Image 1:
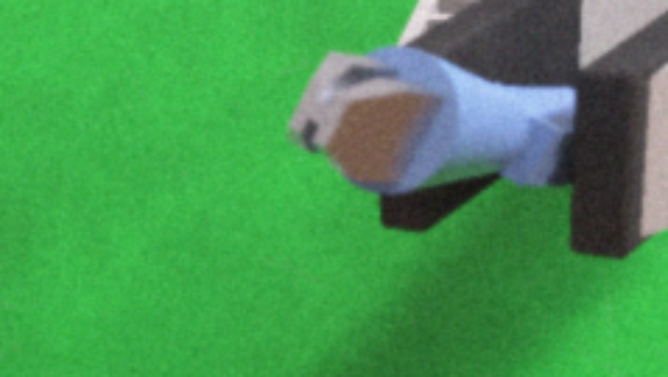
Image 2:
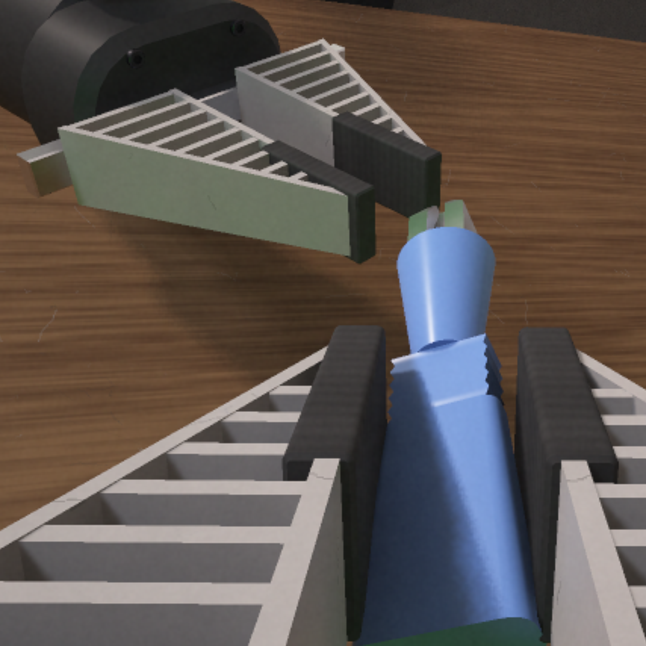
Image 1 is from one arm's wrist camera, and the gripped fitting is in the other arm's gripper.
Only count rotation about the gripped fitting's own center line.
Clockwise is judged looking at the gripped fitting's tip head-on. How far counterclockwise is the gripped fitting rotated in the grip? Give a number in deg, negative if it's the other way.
-21
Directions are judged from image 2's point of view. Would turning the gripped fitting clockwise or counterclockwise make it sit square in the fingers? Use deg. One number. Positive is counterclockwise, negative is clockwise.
-21
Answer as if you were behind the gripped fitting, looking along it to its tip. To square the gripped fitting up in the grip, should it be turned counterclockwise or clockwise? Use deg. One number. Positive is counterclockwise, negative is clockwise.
-21
